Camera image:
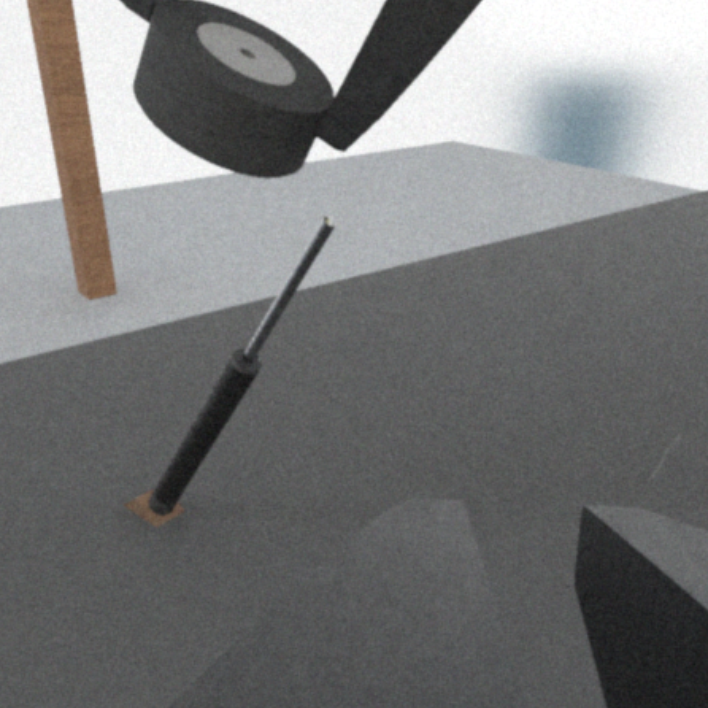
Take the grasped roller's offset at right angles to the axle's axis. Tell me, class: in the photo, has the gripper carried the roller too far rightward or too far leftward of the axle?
It has carried it too far leftward.
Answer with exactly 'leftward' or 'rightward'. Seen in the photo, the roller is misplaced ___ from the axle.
leftward
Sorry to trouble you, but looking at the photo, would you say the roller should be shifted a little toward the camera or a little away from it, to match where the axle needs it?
toward
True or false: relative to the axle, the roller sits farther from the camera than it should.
True
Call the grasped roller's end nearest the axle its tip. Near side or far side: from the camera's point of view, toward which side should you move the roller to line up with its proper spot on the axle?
Near side
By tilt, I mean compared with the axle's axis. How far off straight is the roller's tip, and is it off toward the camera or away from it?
8.7°, toward the camera
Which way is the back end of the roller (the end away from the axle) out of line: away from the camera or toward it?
Away from the camera
